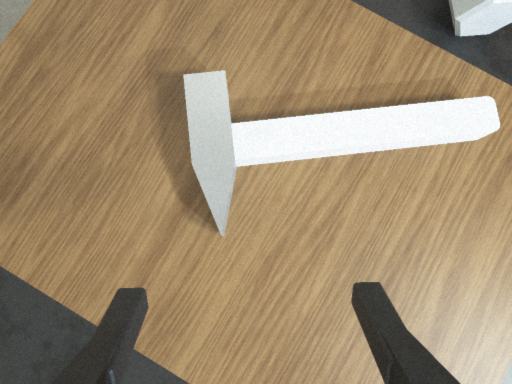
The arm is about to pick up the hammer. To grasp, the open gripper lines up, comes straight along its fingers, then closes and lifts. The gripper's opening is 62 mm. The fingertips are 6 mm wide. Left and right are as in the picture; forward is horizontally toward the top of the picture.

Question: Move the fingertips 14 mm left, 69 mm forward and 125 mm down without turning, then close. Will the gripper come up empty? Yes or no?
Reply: No

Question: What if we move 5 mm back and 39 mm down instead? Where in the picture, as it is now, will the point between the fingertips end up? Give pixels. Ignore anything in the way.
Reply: [250, 296]

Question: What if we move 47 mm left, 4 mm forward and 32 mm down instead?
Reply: [129, 273]

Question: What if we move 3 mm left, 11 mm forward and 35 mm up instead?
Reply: [237, 265]

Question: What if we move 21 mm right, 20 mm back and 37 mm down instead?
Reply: [303, 335]

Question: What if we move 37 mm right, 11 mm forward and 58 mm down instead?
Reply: [330, 254]

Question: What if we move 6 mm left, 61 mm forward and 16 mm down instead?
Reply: [234, 121]

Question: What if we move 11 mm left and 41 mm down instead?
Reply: [223, 282]

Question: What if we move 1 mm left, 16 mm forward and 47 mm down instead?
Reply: [248, 242]
